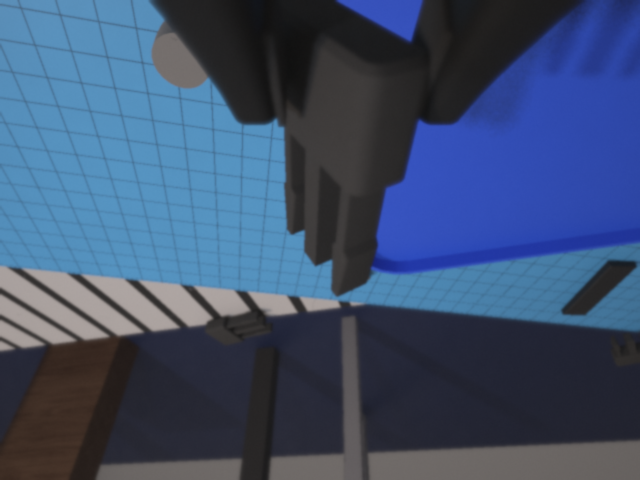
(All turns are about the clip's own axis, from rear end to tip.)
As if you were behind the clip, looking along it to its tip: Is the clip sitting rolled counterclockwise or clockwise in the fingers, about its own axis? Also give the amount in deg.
counterclockwise, 30.2°
